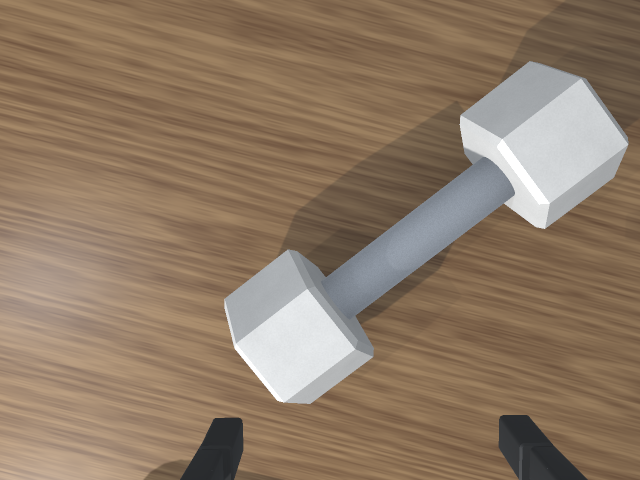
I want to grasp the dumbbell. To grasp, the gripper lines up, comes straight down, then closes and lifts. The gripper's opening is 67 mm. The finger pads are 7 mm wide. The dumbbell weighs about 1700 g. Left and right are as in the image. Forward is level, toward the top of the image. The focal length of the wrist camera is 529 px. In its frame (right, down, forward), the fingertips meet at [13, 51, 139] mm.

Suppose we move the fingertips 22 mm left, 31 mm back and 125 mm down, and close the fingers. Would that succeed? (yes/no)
no

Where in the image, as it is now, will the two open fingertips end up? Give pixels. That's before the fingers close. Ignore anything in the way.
[239, 375] and [372, 373]

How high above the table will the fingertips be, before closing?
33 mm

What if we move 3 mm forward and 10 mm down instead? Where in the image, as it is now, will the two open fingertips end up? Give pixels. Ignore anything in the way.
[249, 406] and [486, 404]

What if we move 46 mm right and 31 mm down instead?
[402, 389] and [613, 387]
